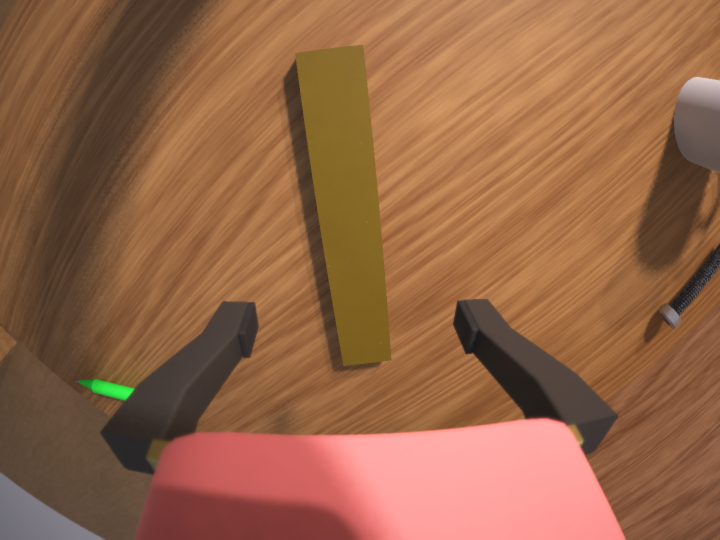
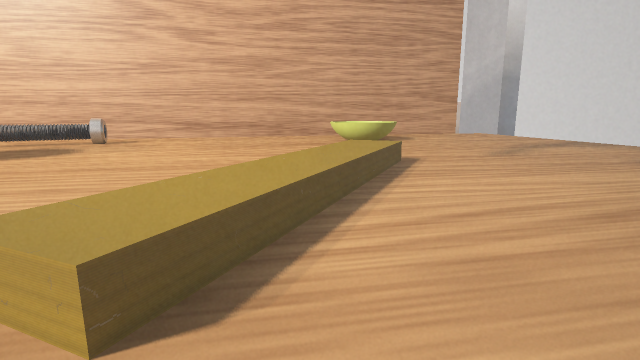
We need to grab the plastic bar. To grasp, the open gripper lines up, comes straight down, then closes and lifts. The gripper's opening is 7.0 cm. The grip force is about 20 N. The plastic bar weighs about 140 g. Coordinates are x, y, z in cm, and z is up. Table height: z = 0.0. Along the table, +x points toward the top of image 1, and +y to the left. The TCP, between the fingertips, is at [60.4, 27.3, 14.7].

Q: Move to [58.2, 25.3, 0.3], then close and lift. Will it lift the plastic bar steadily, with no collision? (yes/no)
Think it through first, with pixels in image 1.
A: Open fingertips: [326, 223] and [422, 223]
Their height above the table: 0.3 cm
Way in: a finger hits the plastic bar at [323, 236].
Answer: no

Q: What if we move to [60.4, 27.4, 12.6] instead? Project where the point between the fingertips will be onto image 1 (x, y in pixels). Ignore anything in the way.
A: [352, 283]

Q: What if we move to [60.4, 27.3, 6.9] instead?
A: [350, 229]
